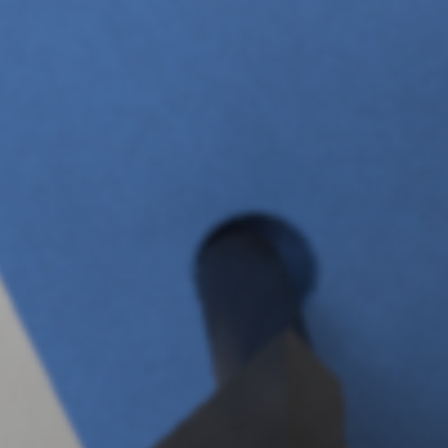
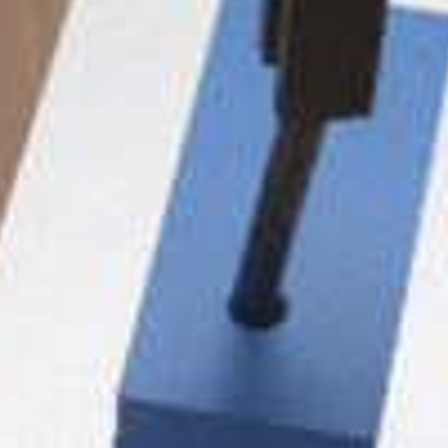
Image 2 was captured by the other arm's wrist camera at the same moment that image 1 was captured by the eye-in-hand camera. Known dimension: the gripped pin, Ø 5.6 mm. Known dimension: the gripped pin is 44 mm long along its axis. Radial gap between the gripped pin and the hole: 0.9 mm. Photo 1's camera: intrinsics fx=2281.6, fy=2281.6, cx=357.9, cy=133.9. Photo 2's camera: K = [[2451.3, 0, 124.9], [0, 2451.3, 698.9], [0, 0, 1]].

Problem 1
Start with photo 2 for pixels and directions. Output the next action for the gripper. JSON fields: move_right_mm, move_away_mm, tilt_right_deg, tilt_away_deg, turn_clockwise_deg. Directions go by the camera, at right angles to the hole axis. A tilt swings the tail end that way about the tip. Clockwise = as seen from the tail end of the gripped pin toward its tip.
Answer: {"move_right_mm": 0.8, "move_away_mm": -0.4, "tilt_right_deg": -7, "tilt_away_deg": -1, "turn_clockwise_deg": 0}
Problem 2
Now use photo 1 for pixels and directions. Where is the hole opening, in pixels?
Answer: [255, 272]
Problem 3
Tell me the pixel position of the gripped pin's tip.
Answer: [240, 274]
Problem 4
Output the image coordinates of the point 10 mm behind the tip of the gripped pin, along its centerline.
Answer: [253, 321]
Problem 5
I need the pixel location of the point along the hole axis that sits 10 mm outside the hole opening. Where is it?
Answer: [252, 331]
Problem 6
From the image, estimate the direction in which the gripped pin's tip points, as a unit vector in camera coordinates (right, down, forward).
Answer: [-0.12, -0.21, 0.97]
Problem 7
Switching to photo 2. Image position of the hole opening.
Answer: [258, 306]
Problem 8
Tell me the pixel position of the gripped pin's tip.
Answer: [252, 301]
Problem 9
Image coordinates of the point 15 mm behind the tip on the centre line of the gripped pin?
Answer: [275, 219]
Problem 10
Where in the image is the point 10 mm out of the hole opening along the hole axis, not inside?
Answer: [263, 253]
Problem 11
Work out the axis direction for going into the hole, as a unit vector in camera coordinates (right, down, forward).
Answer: [-0.02, 0.52, 0.85]
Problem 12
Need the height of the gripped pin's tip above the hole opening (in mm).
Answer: 0.4 mm
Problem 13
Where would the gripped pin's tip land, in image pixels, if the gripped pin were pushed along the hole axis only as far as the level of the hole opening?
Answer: [252, 303]
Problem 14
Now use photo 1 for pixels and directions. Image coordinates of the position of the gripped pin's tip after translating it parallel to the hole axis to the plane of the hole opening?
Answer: [240, 272]
